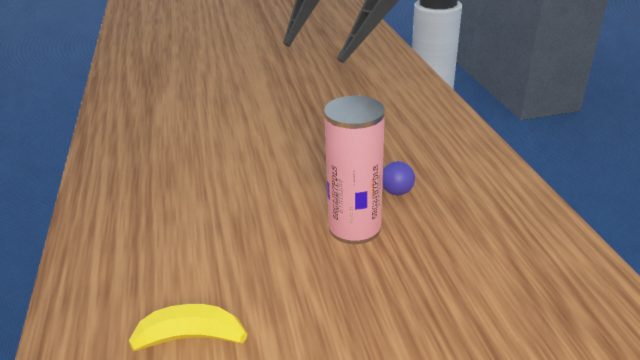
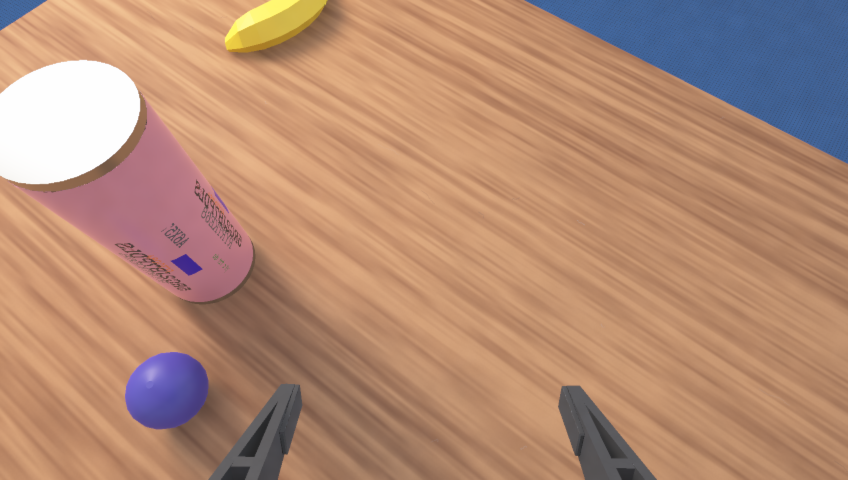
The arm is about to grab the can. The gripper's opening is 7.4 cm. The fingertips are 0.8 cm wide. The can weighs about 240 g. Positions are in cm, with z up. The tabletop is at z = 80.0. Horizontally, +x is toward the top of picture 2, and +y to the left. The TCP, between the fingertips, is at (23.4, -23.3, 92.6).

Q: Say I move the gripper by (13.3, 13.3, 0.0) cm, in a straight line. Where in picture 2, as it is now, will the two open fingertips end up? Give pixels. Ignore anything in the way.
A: (1, 43) and (188, 45)

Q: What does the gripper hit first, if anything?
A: The can

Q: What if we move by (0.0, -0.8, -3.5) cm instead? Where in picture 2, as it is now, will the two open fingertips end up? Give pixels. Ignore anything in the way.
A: (346, 406) and (556, 407)

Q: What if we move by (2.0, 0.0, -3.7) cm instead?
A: (328, 350) and (526, 351)
